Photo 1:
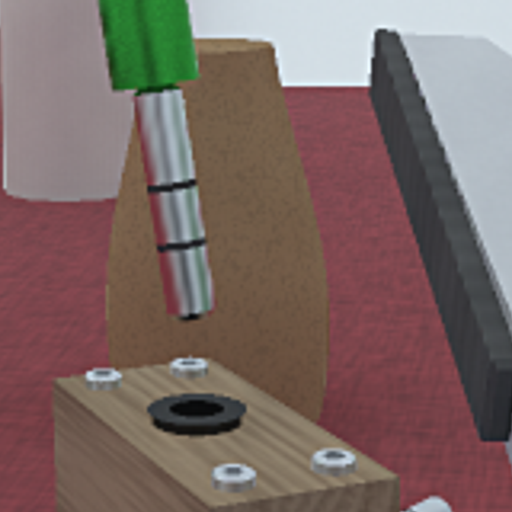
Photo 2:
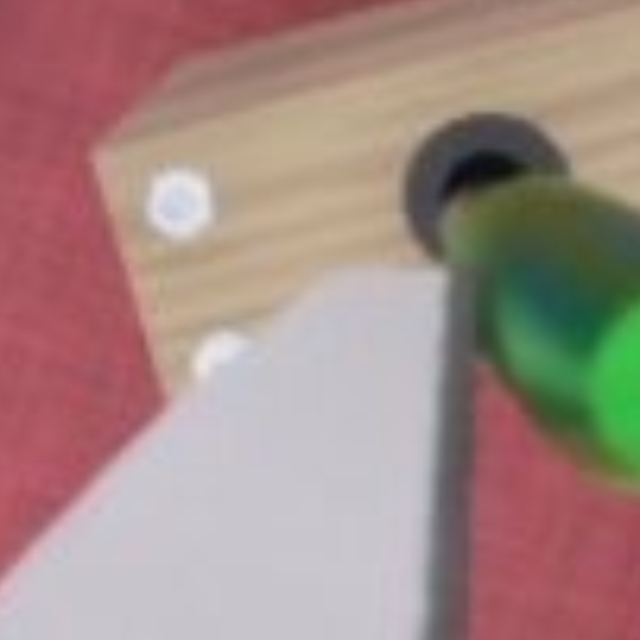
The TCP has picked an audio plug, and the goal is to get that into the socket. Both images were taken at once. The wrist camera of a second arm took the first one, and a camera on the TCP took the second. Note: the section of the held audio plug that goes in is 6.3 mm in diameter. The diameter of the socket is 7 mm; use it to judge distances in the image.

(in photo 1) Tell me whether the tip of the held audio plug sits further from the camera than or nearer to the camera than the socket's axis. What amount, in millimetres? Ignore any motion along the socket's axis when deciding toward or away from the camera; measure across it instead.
Nearer, 0.1 mm

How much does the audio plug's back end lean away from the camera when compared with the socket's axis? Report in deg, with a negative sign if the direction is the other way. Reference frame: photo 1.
6.3

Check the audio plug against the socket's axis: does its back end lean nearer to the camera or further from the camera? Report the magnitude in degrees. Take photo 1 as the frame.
Further, 6.3°

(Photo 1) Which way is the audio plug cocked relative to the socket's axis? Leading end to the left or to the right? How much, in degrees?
Right, 7.5°

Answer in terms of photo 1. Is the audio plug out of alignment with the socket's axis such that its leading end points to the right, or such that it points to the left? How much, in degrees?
Right, 7.5°
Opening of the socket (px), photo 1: (196, 409)
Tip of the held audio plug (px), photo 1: (192, 317)
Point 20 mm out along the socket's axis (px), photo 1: (192, 254)
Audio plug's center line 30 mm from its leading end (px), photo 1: (155, 84)
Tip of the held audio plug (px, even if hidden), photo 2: (485, 227)
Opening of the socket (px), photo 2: (488, 196)
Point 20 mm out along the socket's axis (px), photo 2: (484, 254)
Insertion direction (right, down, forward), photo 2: [0.02, -0.18, 0.98]
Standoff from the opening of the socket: 11.9 mm
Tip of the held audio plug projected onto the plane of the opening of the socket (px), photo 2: (487, 194)
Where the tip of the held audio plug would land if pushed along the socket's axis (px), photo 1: (195, 409)
